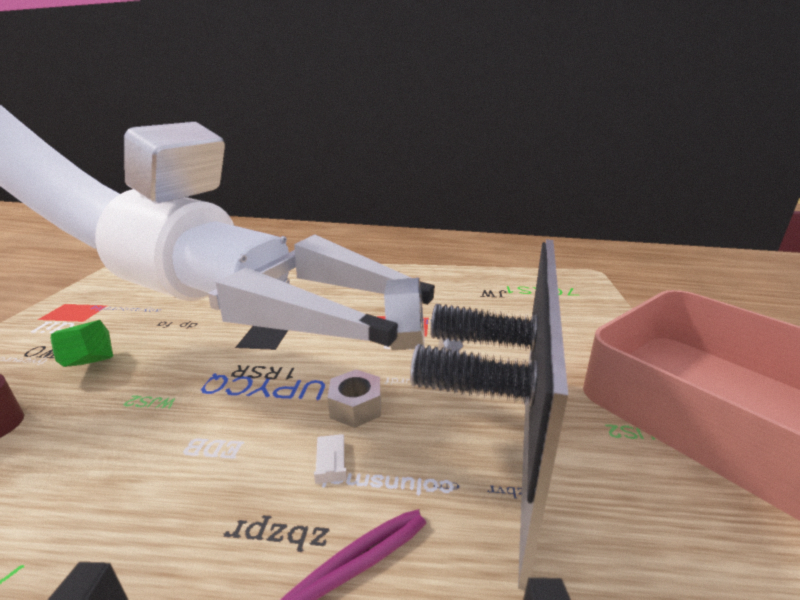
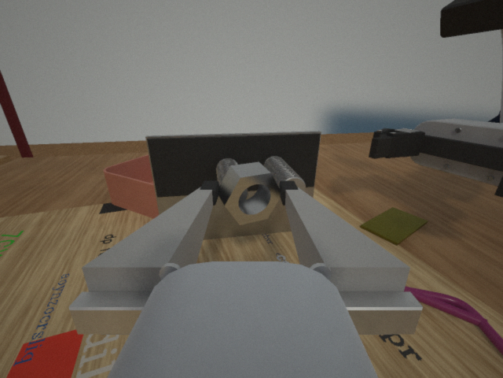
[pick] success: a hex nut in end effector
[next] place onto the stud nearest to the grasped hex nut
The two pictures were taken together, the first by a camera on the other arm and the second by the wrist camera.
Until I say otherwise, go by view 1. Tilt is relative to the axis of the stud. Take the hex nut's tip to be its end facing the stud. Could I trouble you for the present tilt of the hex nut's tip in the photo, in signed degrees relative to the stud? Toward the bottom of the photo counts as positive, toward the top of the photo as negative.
-11°

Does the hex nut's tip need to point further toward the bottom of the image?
Yes

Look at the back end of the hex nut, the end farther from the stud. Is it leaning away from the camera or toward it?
Toward it

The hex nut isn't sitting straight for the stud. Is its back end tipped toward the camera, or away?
Toward

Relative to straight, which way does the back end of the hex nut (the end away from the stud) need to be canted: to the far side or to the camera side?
Far side

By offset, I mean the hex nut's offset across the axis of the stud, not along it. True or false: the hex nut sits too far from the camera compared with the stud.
False

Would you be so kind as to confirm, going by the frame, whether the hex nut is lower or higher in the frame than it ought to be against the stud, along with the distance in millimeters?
Higher, 3 mm

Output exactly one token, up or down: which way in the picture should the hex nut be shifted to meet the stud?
down
